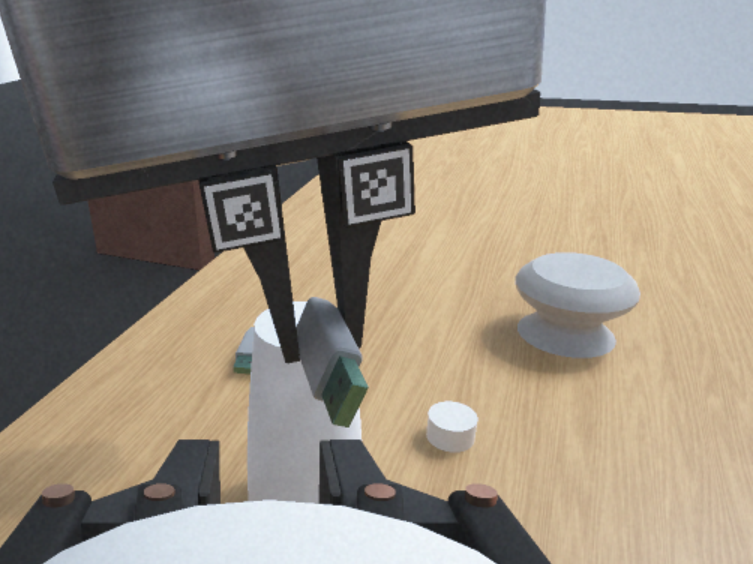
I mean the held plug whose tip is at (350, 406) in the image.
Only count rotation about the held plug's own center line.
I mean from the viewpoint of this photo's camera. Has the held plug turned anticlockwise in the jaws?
No
